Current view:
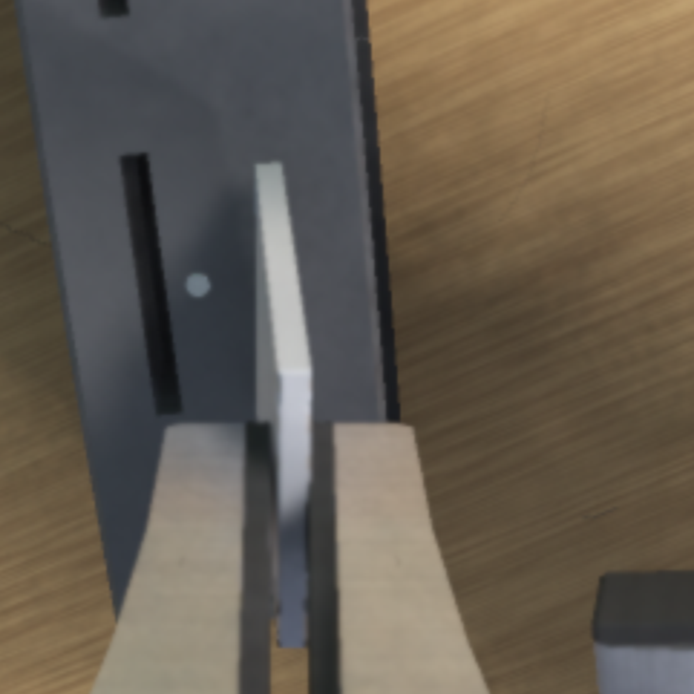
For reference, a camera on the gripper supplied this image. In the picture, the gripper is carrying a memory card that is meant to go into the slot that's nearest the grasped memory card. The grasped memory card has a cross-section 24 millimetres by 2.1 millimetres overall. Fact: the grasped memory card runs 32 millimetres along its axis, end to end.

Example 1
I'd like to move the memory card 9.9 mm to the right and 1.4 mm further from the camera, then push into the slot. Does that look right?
No. That move goes the wrong way. Tilt the memory card's tail end 4° to the left and 7° nearer to the camera, pivoting on its leading end. Roll it 6° anticlockwise, as seen from its tail end. Shift the memory card 9.9 mm to the left and 1.4 mm further from the camera. Then slide it straight in.
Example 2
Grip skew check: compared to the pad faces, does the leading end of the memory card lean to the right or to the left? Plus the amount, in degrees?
left, 4°
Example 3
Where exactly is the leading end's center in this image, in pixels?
(268,290)
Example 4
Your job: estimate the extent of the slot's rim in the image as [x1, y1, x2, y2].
[118, 152, 183, 415]
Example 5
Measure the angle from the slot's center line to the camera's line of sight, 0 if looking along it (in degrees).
22°
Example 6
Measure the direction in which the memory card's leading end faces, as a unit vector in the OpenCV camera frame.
[-0.06, -0.55, 0.83]
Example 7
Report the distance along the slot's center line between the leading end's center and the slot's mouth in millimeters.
1.7 mm
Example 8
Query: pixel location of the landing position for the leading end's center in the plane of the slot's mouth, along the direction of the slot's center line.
(268,283)
